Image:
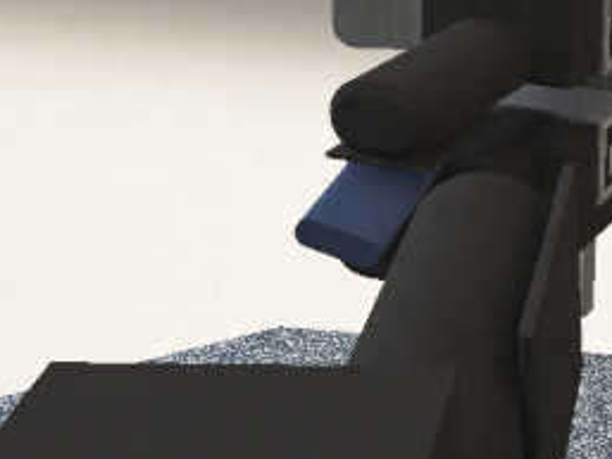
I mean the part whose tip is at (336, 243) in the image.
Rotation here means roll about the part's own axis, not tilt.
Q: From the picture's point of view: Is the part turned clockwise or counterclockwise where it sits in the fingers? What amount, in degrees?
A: clockwise, 16°
